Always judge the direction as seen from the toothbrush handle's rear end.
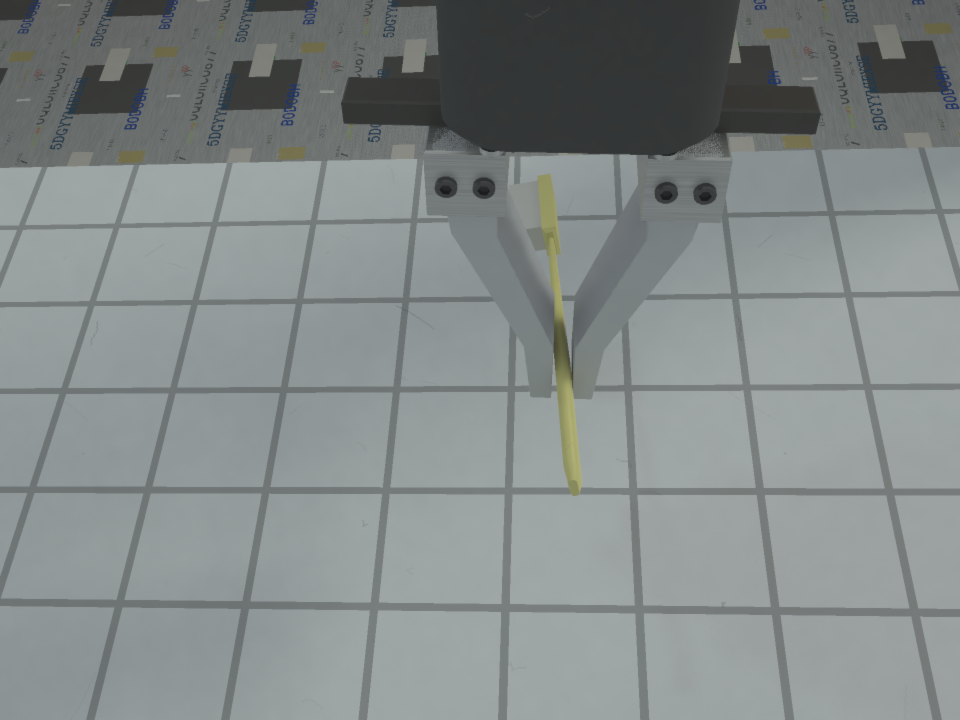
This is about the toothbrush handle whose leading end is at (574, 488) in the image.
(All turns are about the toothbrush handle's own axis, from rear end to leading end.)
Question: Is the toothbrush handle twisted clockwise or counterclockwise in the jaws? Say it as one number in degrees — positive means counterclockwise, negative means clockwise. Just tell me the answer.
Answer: -10.4
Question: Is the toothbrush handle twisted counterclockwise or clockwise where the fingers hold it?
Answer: clockwise
